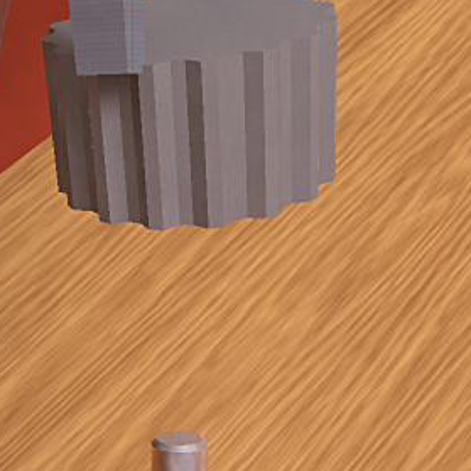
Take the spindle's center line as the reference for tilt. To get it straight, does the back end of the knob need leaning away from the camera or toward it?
Away from the camera
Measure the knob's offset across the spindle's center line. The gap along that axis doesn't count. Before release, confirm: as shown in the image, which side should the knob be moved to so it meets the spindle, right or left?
Left
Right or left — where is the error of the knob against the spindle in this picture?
Right
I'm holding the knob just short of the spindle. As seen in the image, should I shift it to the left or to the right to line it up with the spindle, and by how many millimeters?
To the left, 1.7 mm
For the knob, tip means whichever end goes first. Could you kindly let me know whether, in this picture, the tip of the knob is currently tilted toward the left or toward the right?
The tip is tilted toward the right.
